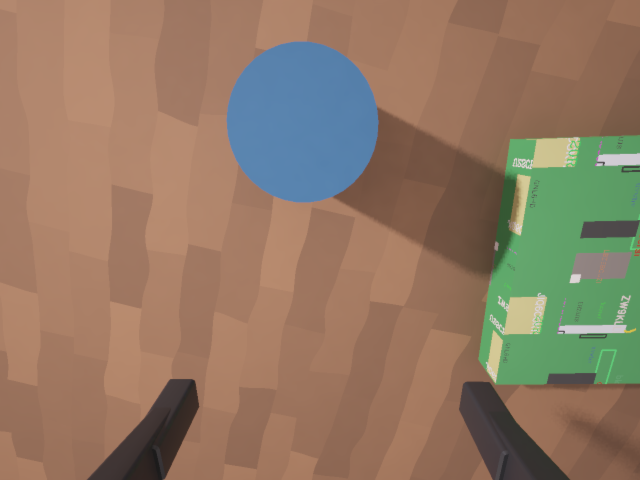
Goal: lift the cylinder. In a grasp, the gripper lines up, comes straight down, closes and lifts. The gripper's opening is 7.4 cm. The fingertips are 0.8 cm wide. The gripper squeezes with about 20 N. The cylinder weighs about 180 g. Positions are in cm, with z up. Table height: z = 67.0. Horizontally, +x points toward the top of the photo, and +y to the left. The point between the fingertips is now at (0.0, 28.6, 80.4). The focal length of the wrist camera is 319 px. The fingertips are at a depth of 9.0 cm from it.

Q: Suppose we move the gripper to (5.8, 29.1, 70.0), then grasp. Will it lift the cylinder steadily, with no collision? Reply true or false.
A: true
